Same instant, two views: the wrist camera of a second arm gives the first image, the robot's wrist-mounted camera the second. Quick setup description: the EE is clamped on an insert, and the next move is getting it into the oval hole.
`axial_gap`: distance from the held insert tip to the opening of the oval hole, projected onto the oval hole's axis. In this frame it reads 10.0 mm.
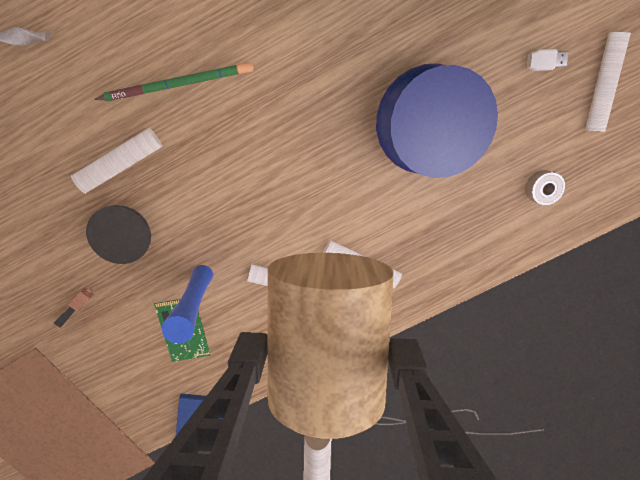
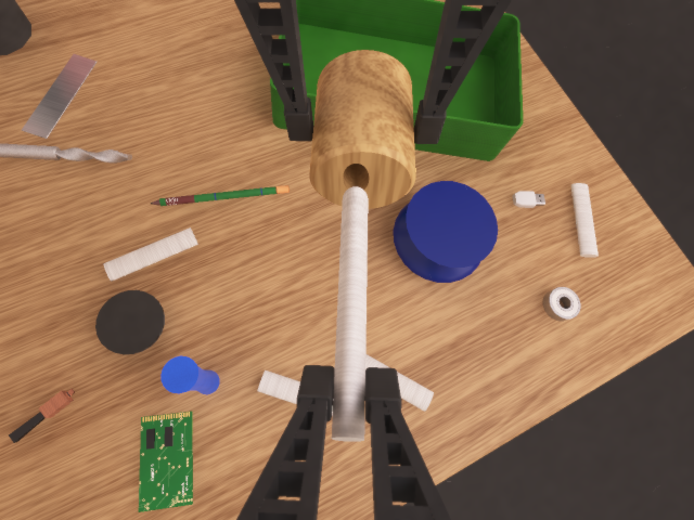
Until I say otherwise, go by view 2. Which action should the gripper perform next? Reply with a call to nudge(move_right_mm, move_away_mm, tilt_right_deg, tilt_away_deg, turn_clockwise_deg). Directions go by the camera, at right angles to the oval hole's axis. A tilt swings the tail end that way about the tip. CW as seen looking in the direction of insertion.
nudge(0.0, 0.0, 0, 0, 0)

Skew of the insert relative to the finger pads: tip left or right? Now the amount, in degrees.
0°
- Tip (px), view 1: (318, 431)
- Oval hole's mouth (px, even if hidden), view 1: (318, 406)
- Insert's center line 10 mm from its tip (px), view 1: (317, 456)
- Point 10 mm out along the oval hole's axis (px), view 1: (318, 431)
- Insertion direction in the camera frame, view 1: [0.02, -0.98, -0.21]
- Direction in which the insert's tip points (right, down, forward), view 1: [0.02, -0.98, -0.21]
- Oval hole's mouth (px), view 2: (355, 179)
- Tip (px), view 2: (355, 201)
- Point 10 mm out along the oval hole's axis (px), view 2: (355, 201)
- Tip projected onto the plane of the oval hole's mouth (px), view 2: (355, 179)
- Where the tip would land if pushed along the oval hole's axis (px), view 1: (318, 406)
